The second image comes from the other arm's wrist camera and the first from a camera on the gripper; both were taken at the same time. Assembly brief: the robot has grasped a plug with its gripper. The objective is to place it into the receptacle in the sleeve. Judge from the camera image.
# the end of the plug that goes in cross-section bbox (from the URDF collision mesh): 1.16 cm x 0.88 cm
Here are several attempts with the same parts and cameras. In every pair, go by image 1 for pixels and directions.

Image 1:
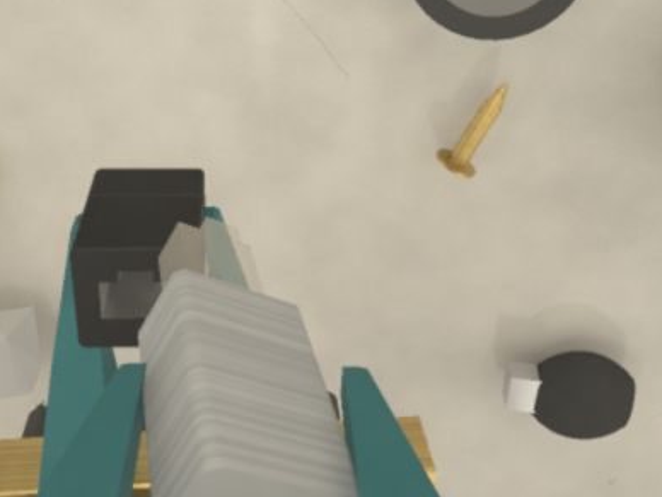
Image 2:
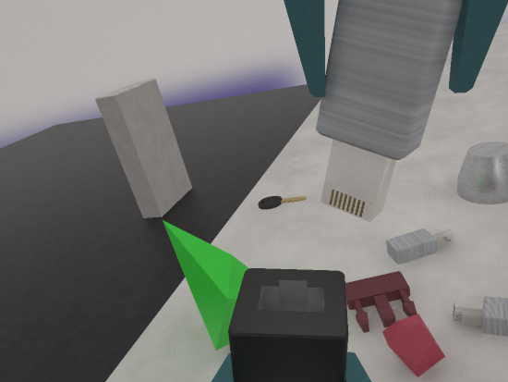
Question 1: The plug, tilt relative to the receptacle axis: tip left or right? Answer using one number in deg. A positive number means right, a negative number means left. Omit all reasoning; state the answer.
-9
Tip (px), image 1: (204, 251)

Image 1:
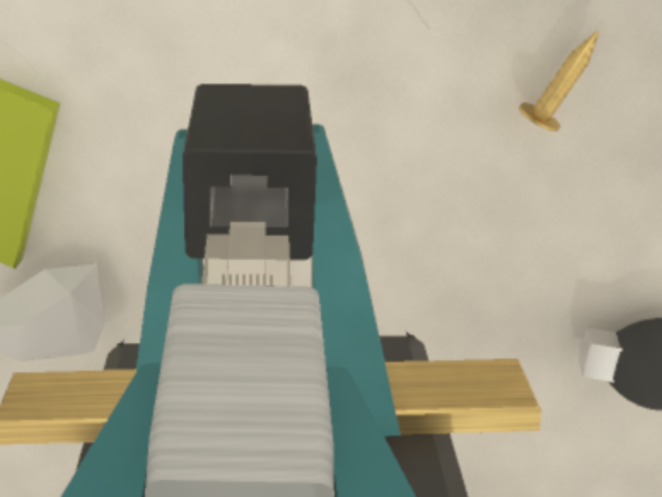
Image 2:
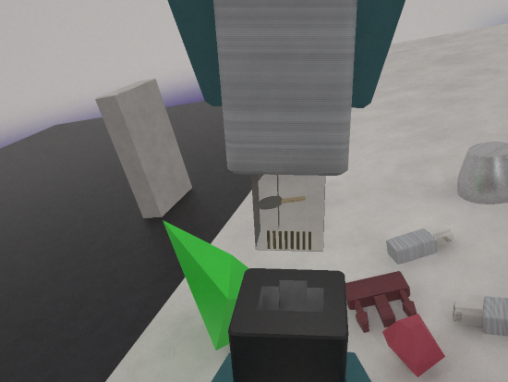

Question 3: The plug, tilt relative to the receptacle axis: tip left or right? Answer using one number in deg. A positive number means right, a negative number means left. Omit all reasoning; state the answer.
0
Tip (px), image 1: (247, 253)
